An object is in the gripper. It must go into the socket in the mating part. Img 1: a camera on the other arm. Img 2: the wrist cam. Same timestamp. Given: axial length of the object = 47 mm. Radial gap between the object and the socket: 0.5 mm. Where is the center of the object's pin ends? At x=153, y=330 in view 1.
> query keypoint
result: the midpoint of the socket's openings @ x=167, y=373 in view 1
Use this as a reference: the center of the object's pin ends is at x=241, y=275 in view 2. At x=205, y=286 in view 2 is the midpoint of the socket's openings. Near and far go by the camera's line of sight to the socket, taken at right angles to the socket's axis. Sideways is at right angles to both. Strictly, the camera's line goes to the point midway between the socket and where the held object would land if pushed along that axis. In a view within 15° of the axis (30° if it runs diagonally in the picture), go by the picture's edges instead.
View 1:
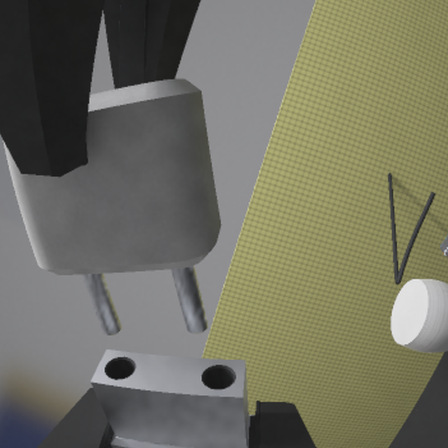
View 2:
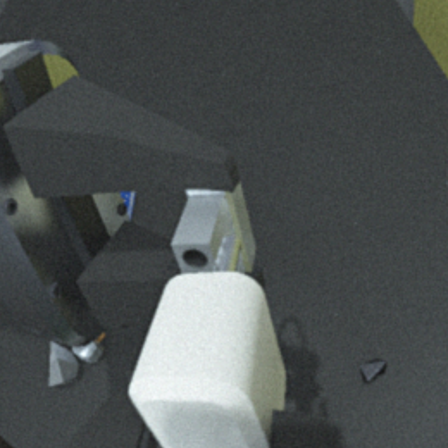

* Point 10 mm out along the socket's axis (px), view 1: x=158, y=333
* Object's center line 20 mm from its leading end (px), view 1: x=127, y=243
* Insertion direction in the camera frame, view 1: [0.00, 0.94, 0.35]
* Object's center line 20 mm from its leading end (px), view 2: x=228, y=338
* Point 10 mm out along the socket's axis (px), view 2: x=197, y=318
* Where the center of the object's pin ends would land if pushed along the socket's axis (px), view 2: x=241, y=271
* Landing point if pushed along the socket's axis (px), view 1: x=154, y=335
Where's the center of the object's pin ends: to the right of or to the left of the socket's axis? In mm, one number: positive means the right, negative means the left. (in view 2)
+8
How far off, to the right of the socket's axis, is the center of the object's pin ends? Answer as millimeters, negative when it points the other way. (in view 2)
+8
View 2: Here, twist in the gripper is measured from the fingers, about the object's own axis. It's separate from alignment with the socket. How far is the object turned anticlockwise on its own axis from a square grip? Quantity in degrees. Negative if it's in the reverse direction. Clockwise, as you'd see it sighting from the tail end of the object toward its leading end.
+8
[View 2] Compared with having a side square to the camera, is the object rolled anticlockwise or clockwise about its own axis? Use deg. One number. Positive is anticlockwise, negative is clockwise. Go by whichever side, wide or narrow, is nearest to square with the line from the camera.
+21
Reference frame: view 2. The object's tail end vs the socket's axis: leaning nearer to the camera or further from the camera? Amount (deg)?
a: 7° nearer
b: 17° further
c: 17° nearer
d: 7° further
a
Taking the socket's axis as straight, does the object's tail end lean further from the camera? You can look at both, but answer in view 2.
No
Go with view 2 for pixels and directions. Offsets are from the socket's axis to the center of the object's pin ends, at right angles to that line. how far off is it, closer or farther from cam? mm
closer, 9 mm
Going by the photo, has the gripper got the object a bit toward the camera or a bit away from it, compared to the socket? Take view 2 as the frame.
A bit toward the camera, 9 mm.
